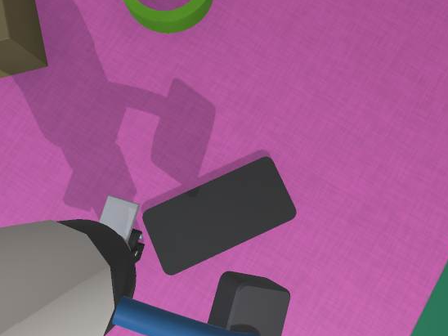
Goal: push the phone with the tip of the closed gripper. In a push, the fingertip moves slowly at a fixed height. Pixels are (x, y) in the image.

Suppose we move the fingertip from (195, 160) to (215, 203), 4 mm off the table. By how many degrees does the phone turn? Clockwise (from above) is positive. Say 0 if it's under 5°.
0
